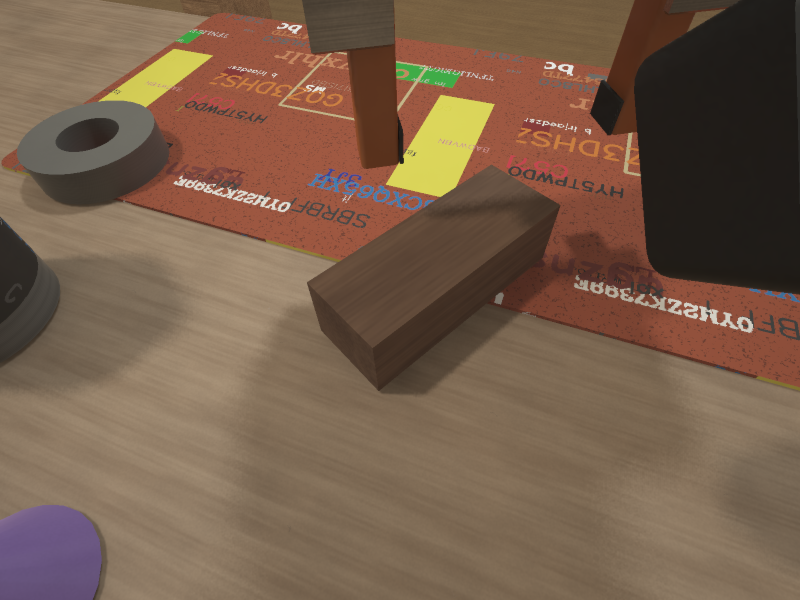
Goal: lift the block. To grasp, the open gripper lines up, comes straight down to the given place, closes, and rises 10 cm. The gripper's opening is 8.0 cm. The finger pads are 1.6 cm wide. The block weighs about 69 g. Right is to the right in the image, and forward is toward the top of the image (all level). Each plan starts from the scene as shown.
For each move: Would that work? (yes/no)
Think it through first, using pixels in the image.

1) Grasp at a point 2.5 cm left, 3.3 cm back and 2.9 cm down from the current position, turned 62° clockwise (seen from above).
Open fingertips: (377, 201) and (513, 316)
Their height above the table: 2.3 cm
Way in: clear.
The fingers overlap it by 0.8 cm from their tips.
Width at the pads: 3.6 cm
Once gripped, the pads press on it head-on.
Weight: about 69 g
Center of mass: (439, 268), 0.1 cm horizontally from the middle of where it's gripped
The pads can hold that.
Answer: yes

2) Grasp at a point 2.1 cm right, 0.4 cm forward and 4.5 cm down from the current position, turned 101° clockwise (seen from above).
Open fingertips: (545, 281) and (517, 163)
Their height above the table: 0.8 cm
Way in: clear.
The fingers overlap it by 2.3 cm from their tips.
They meet a corner or a slope.
That's too steep for friction to hold.
Answer: no

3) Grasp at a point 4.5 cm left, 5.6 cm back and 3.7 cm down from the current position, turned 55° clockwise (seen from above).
Open fingertips: (320, 258) and (469, 377)
Their height above the table: 1.6 cm
Way in: clear.
The fingers overlap it by 1.6 cm from their tips.
Width at the pads: 3.7 cm
Once gripped, the pads press on it head-on.
Weight: about 69 g
Center of mass: (439, 268), 3.0 cm horizontally from the middle of where it's gripped
The pads can hold that.
Answer: yes
